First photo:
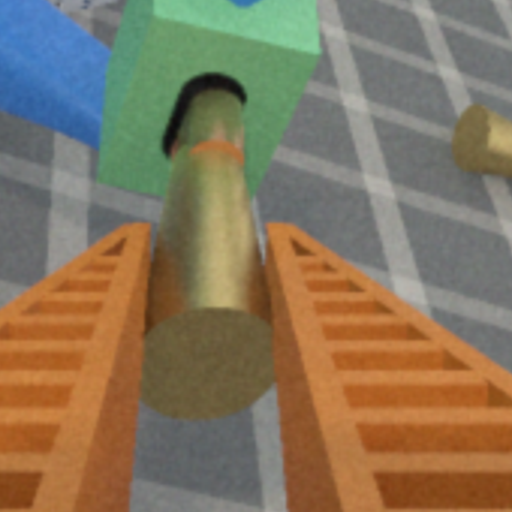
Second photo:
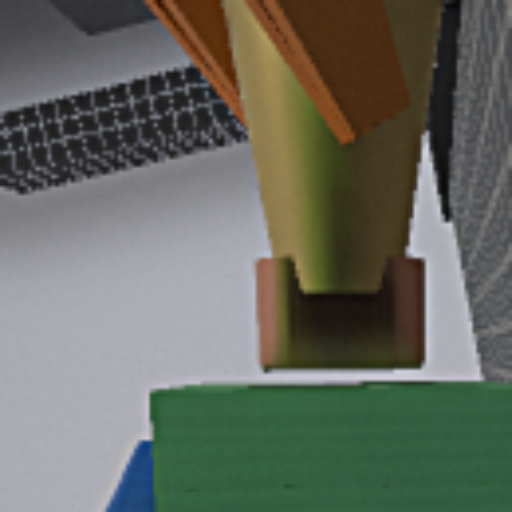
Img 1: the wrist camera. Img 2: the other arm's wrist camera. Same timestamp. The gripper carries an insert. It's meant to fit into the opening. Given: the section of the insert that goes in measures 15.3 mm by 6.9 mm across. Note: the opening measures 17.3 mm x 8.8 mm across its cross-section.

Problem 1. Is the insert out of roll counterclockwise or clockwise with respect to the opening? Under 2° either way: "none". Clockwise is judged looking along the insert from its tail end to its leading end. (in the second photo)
none
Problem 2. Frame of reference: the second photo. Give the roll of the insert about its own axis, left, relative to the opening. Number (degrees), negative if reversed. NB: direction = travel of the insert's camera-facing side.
0.0
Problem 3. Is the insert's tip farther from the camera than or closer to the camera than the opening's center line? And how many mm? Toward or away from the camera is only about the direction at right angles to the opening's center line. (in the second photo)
0 mm
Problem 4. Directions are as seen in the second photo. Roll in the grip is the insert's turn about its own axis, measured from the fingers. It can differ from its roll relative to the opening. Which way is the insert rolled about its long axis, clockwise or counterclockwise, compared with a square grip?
clockwise
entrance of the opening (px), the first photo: (202,122)
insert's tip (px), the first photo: (205,130)
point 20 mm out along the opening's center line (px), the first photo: (202,236)
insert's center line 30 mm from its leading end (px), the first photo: (205,311)
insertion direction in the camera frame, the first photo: [0.00, -0.75, 0.66]
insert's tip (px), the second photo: (342,370)
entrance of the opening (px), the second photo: (341,384)
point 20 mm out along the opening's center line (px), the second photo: (336,154)
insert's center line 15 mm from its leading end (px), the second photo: (338,199)
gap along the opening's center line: 1 mm
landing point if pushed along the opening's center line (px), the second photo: (343,384)
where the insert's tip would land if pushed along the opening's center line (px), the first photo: (206,123)
